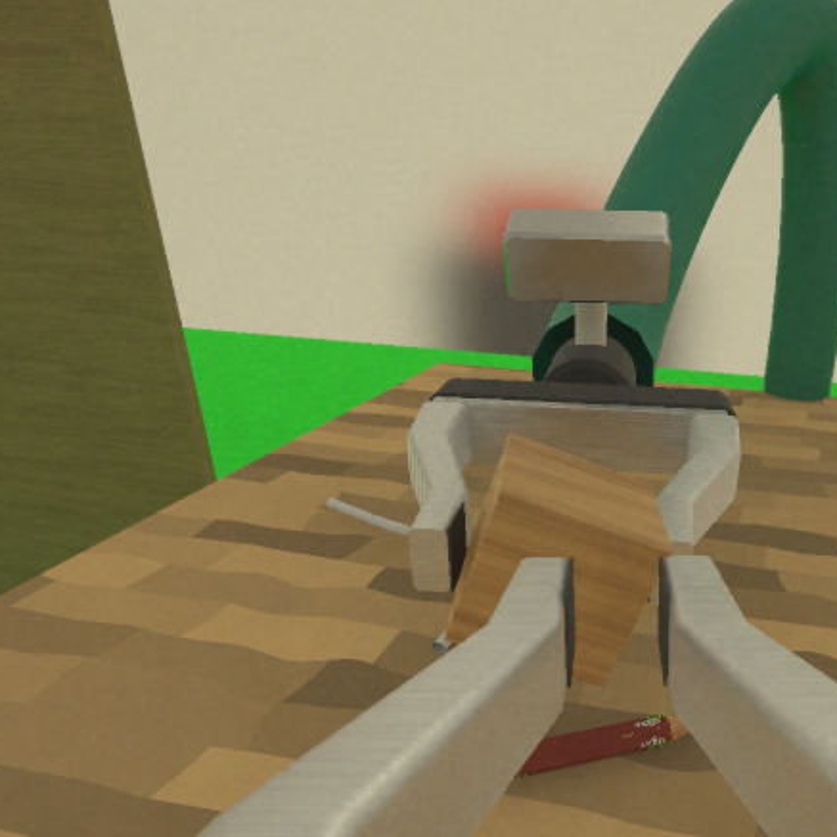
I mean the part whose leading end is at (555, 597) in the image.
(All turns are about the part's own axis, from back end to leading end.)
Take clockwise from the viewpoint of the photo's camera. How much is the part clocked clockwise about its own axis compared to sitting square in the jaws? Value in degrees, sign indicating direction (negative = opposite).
+21
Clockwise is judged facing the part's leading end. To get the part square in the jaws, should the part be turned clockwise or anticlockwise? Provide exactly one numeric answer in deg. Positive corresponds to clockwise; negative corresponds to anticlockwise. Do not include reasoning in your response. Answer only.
-21
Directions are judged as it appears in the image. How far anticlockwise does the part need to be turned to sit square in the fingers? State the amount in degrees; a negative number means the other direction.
+21
